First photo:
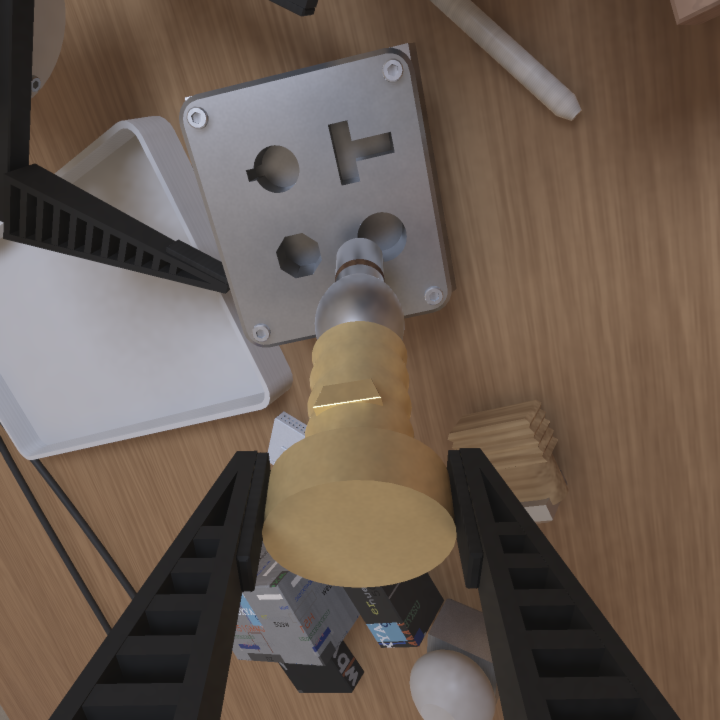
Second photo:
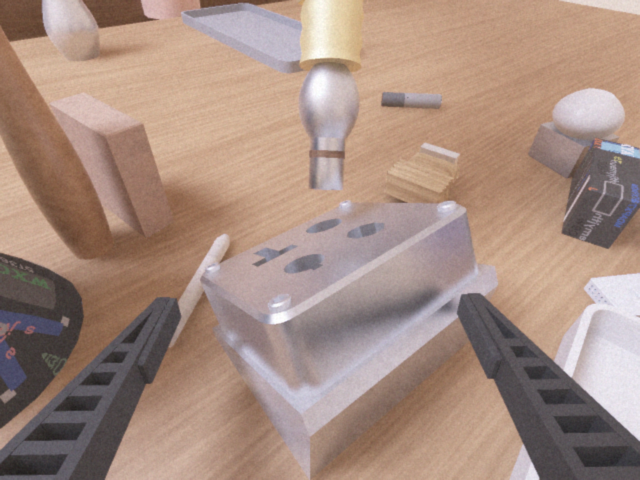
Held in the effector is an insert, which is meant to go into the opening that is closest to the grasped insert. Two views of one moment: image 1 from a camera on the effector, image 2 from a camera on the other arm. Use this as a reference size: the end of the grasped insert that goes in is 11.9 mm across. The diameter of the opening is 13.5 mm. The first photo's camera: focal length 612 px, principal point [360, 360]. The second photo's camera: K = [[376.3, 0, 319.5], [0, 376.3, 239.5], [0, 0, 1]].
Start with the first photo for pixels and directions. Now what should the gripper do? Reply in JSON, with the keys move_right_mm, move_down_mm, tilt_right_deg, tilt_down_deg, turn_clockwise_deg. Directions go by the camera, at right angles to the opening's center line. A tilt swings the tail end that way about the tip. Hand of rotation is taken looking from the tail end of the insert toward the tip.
{"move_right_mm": 6.2, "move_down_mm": -2.6, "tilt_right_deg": 0, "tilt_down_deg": -21, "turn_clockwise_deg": 0}
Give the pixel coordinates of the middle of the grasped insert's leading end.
[359, 257]
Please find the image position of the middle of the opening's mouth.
[382, 237]
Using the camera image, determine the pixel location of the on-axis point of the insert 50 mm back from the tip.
[359, 397]
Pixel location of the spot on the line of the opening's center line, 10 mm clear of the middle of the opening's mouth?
[383, 244]
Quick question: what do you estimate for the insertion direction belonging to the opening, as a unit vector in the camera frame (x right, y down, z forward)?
[-0.01, -0.36, 0.93]
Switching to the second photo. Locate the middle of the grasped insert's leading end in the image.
[325, 189]
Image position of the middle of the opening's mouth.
[323, 225]
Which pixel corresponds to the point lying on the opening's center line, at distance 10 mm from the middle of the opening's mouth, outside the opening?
[315, 199]
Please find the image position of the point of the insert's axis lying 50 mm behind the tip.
[331, 27]
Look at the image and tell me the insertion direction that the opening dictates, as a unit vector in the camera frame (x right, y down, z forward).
[0.30, 0.91, 0.29]
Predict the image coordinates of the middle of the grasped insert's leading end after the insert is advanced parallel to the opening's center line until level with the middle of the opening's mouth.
[337, 225]
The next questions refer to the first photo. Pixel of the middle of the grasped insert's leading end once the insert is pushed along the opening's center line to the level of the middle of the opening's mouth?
[359, 247]
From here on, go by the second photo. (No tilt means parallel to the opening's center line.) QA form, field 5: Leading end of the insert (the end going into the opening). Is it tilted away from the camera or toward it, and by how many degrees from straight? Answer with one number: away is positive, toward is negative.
-6.3°
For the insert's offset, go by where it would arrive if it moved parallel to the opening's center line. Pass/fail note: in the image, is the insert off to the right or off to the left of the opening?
Off to the right
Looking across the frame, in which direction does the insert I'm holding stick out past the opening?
To the right.
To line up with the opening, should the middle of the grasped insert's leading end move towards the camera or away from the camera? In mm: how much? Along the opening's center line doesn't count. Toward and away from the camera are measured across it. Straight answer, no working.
Away, 5.0 mm
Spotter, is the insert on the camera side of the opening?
Yes
